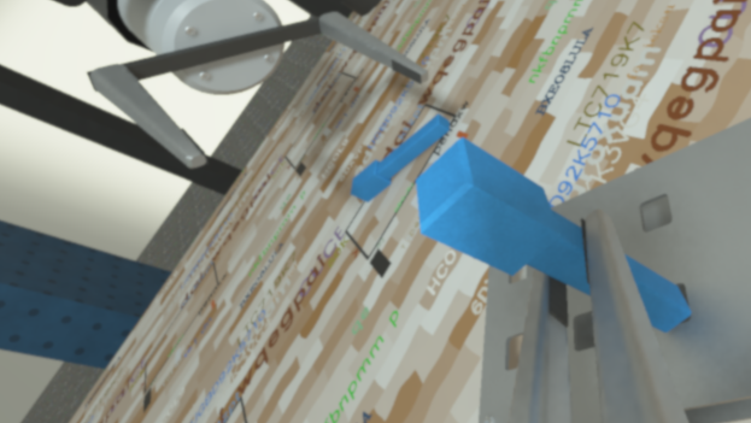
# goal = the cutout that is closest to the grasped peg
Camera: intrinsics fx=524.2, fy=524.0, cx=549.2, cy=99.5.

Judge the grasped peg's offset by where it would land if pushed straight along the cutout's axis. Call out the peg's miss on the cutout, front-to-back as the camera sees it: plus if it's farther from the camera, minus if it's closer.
-1 mm
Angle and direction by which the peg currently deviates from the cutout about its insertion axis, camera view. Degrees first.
19° counterclockwise
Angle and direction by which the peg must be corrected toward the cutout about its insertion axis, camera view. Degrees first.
19° clockwise
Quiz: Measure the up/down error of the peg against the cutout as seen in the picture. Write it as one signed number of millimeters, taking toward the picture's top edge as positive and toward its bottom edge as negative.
-1 mm
